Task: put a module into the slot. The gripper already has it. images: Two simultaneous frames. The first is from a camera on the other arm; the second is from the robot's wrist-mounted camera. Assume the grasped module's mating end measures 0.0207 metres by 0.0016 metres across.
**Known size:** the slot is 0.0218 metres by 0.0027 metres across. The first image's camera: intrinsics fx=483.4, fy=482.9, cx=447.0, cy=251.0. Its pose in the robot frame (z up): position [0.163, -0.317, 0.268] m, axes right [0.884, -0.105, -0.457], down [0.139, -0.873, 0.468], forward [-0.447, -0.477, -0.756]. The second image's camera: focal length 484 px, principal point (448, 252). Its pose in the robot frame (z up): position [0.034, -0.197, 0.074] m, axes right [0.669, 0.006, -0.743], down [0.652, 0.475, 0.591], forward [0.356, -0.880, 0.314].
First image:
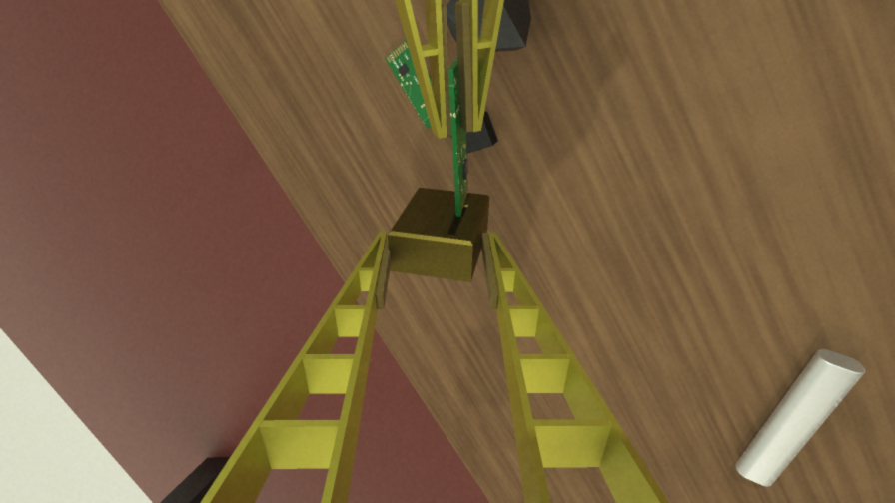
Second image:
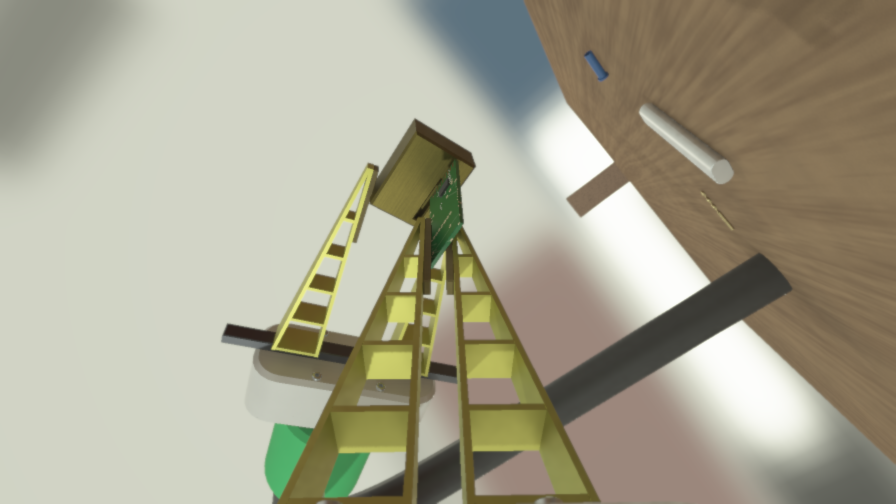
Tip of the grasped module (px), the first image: (462, 202)
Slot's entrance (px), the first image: (457, 218)
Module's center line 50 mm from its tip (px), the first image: (456, 62)
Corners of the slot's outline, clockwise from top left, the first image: (459, 204), (466, 205), (454, 233), (447, 232)
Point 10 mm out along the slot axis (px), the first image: (458, 192)
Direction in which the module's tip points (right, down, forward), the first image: [0.06, 0.83, 0.55]
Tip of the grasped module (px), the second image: (443, 180)
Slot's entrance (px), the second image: (429, 200)
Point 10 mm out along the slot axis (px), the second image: (431, 212)
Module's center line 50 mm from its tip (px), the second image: (445, 245)
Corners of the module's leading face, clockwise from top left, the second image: (455, 158), (458, 160), (433, 200), (429, 198)
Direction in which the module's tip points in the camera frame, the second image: [-0.02, -0.56, 0.83]
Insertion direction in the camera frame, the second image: [-0.09, -0.56, 0.82]
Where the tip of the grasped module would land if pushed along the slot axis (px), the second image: (443, 179)
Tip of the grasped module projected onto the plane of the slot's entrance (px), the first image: (462, 204)
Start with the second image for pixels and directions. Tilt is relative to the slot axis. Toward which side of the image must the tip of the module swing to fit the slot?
Left
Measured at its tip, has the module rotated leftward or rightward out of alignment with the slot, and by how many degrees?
Rightward, 4.2°
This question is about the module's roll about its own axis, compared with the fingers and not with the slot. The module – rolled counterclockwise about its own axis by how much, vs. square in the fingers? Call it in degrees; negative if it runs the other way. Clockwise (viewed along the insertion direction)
-30.1
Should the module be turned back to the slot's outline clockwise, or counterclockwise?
clockwise
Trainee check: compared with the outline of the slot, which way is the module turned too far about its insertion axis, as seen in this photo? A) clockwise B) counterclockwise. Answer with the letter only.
B
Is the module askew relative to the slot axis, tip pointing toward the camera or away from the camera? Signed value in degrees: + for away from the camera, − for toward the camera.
0.8
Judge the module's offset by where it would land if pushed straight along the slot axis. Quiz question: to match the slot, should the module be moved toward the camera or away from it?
Away from it
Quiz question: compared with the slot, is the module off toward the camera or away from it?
Toward it
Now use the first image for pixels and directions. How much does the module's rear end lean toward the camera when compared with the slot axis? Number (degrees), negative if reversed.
1.5
